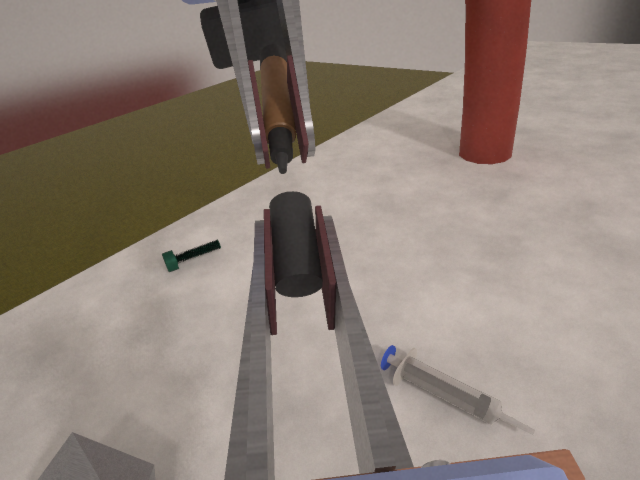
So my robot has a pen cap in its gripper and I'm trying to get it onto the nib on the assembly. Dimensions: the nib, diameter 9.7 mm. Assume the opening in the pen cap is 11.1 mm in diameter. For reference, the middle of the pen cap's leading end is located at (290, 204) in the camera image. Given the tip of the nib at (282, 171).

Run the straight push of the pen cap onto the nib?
Not yet. Tilt the pen cap's tail end 2.0° nearer to the camera, pivoting on its leading end. Move the pen cap 1.6 mm to the left and 1.5 mm nearer to the camera. Then guide it straight on.
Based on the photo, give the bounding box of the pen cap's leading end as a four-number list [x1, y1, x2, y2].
[269, 190, 311, 217]
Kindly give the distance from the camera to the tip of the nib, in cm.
16.0 cm
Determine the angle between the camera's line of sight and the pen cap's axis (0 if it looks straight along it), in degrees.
50.6°
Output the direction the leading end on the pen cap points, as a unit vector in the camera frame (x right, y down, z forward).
[-0.13, -0.82, 0.56]
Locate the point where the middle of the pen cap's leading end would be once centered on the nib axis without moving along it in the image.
(285, 202)
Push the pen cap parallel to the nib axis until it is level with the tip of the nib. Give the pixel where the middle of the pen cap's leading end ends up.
(287, 173)
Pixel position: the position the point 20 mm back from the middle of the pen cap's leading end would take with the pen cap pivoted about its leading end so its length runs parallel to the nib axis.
(294, 250)
